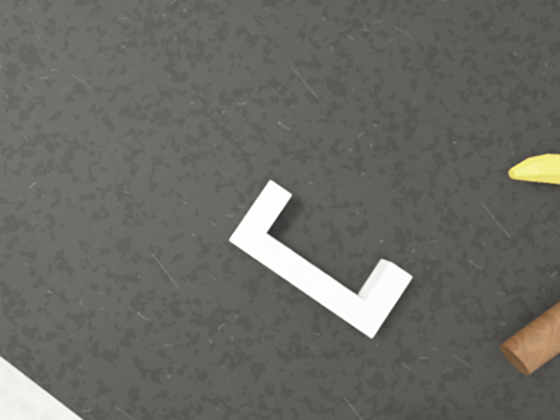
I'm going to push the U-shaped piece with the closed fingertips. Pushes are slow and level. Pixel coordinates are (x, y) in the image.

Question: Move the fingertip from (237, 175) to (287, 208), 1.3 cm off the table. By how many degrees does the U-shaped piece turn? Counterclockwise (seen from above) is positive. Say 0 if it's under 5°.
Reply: -9

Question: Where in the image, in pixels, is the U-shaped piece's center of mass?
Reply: (312, 265)

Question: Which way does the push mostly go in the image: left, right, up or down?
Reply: right
